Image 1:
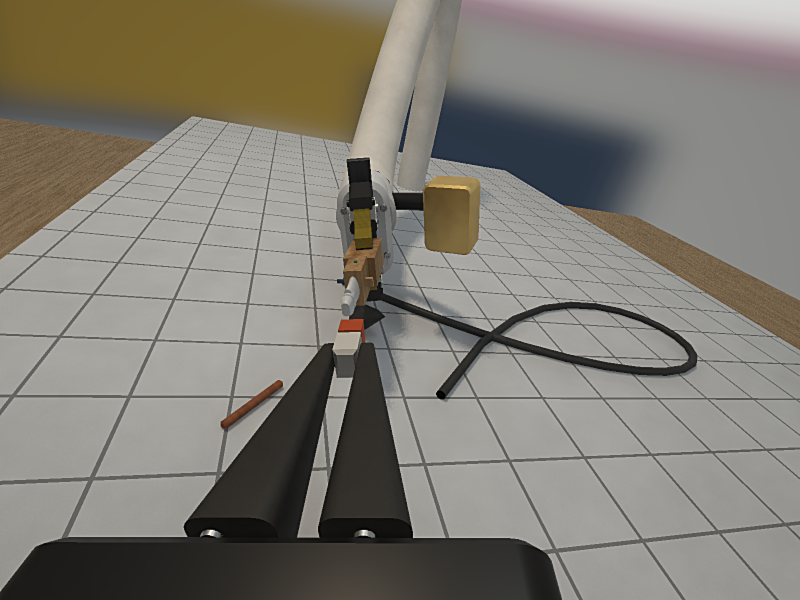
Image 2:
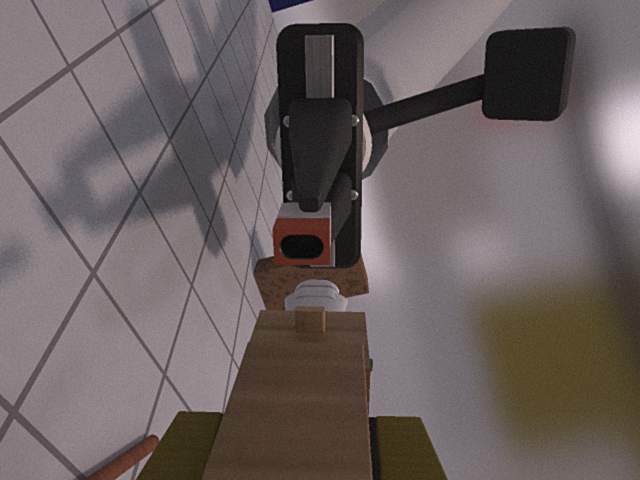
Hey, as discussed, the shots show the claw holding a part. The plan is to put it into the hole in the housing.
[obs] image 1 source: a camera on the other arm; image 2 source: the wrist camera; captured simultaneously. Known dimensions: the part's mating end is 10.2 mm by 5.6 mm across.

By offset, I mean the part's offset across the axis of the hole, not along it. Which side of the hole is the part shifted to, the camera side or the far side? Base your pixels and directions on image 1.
The camera side, 2.9 mm.
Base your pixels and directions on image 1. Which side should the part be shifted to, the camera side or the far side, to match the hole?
The far side, 2.9 mm.
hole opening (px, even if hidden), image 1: (353, 332)
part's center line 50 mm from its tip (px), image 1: (363, 265)
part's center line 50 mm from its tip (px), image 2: (301, 432)
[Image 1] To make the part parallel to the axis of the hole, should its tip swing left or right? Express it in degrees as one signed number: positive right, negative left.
3
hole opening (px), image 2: (301, 247)
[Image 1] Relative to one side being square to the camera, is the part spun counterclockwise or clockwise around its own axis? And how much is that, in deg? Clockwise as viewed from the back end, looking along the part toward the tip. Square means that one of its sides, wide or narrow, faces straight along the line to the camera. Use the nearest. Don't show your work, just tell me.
clockwise, 25°
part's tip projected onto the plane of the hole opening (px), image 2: (319, 264)
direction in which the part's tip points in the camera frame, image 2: [0.04, -0.31, 0.95]
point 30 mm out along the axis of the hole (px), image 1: (361, 300)
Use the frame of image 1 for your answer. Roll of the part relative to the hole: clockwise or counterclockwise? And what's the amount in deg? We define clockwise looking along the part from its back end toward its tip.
clockwise, 1°
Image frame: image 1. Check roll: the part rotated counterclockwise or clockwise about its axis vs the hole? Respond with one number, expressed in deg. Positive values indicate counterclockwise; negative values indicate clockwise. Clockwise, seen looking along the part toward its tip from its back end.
-1
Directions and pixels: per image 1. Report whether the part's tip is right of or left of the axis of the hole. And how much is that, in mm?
left, 6.1 mm
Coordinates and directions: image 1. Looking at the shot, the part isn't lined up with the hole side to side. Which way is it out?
Left
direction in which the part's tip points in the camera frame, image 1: [-0.09, 0.49, -0.87]
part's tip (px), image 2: (317, 287)
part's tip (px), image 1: (345, 309)
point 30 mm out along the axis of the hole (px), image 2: (290, 304)
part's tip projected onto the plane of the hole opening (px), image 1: (341, 324)
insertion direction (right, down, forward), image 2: [0.04, -0.37, 0.93]
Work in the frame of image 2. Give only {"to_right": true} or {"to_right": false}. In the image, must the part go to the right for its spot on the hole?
{"to_right": false}
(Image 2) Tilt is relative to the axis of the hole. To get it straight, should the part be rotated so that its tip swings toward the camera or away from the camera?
Toward the camera
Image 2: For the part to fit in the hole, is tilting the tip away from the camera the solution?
No
